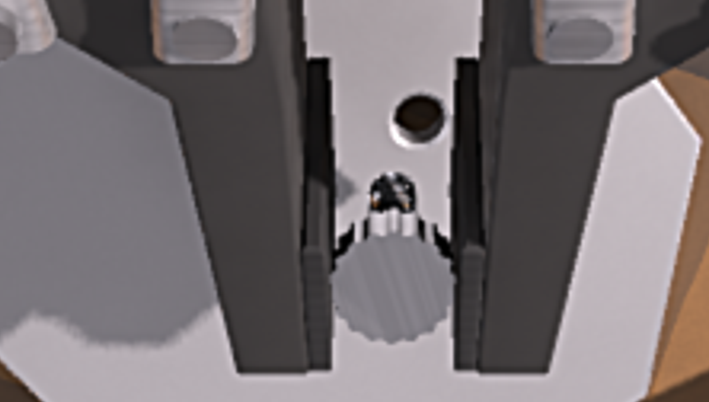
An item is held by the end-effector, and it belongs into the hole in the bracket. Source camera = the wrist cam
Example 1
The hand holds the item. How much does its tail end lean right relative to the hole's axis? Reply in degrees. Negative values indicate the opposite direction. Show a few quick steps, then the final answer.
Tip at [392, 192]
20 mm back along its center line: [392, 284]
If it were straight, that would be at [407, 270]
The difference has a component of 17.9 px left
At about 10.73 px/mm, that's 17.9 / 10.73 = 1.7 mm
Its tail end leans asin(1.7 / 20) = 5° that way, so its tip points right
So: -5
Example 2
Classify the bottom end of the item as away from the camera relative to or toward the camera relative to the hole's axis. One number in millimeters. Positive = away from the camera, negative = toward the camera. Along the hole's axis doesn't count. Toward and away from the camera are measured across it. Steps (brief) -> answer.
Tip at [392, 192], hole at [419, 121]
Gap along the axis ≈ 11.0 mm
Pushed straight in, it lands at [385, 155]
Its miss has a component of 26.2 px away from the camera
Scale that way ≈ 8.63 px/mm
Offset = 26.2 / 8.63 = 3.0 mm
So: 3.0
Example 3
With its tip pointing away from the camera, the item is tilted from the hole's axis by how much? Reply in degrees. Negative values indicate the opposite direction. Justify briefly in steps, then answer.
Tip at [392, 192]
20 mm back along its center line: [392, 284]
If it were straight, that would be at [407, 270]
The difference has a component of 10.6 px away from the camera
At about 9.74 px/mm, that's 10.6 / 9.74 = 1.1 mm
Its tail end leans asin(1.1 / 20) = 3° that way, so its tip points toward the camera
So: -3
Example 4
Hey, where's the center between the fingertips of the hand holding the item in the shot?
[392, 277]
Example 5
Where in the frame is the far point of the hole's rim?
[424, 145]
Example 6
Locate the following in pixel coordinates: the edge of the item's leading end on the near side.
[387, 171]
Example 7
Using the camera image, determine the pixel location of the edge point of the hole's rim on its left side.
[394, 126]
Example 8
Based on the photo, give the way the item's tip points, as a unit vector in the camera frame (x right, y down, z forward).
[0.00, -0.48, 0.88]
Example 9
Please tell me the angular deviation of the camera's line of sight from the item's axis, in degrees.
26°
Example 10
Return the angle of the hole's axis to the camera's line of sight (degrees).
20°
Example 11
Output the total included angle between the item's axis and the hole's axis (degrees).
6°
